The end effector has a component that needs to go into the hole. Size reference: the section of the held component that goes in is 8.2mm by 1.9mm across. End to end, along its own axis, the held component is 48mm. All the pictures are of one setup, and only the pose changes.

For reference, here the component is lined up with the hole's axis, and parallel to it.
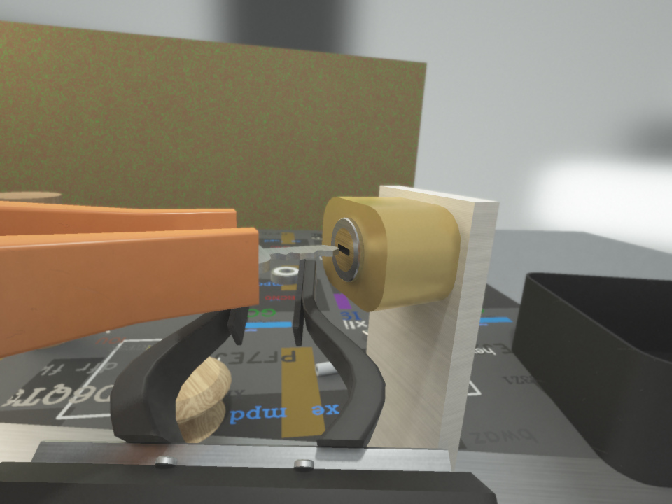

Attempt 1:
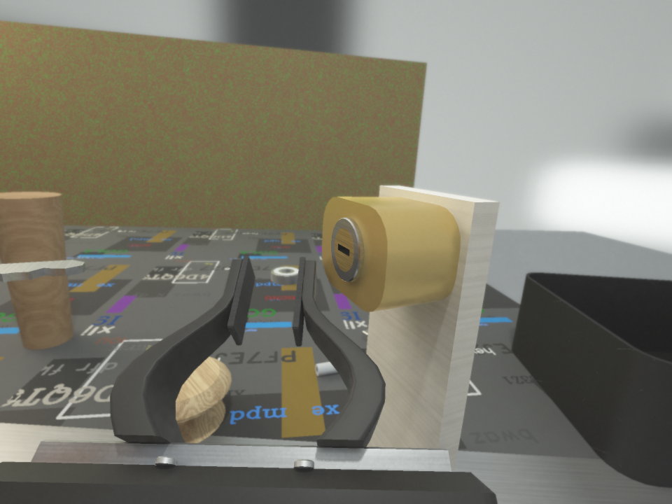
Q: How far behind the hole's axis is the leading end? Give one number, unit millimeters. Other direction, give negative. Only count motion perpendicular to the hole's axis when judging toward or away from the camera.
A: 0.1
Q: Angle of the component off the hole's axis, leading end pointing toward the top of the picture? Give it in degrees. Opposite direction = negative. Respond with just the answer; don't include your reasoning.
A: 0
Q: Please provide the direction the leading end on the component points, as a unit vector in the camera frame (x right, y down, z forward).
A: [0.91, -0.06, 0.42]
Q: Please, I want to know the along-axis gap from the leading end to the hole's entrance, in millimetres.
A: 69.9 mm

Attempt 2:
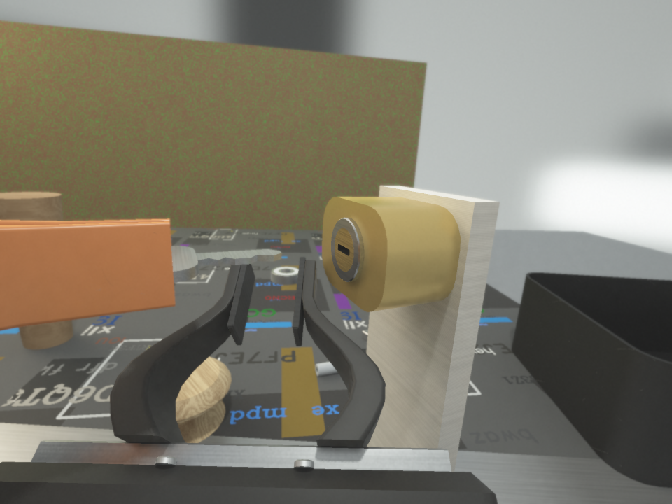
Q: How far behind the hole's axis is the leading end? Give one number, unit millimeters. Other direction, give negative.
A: 0.0
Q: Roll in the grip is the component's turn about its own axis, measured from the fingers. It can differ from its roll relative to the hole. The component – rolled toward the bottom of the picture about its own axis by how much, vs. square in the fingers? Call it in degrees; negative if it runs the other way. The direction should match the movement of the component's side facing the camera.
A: 9
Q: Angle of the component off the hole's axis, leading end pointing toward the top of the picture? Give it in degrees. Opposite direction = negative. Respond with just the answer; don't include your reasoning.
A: 0
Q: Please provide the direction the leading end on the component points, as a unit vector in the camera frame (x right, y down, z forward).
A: [0.91, -0.06, 0.42]
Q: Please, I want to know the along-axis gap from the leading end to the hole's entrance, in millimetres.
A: 21.0 mm

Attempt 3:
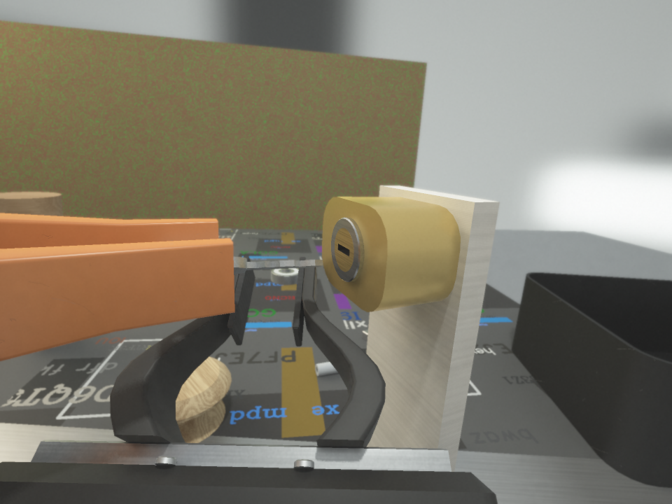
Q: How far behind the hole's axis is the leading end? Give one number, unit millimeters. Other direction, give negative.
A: 1.1
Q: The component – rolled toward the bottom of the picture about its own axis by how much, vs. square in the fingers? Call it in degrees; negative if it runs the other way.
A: -23
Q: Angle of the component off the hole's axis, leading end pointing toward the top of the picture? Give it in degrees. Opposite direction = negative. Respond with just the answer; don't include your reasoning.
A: -3
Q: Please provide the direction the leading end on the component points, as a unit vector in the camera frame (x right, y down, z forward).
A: [0.95, -0.02, 0.30]
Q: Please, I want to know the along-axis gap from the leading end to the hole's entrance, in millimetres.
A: 7.5 mm

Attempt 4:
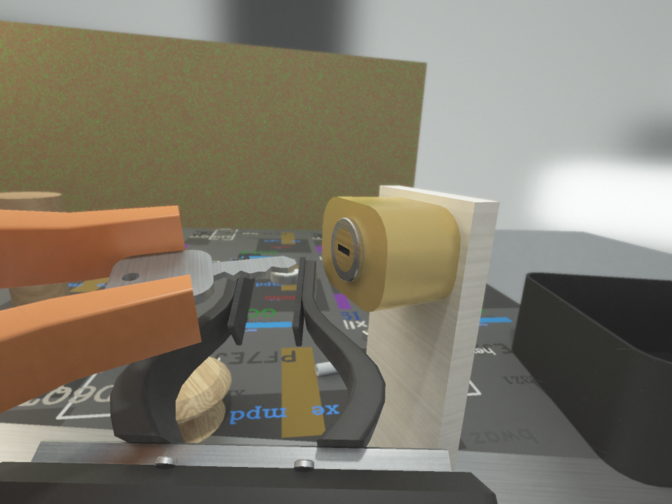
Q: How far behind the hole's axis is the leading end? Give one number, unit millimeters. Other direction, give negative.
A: -1.5
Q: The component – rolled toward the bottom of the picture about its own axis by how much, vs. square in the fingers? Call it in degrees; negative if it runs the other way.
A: -11
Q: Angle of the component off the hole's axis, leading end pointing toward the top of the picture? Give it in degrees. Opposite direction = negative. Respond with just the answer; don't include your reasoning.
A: 1
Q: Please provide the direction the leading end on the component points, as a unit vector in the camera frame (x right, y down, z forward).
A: [0.94, -0.09, 0.33]
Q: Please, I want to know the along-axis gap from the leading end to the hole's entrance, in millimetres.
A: 17.1 mm
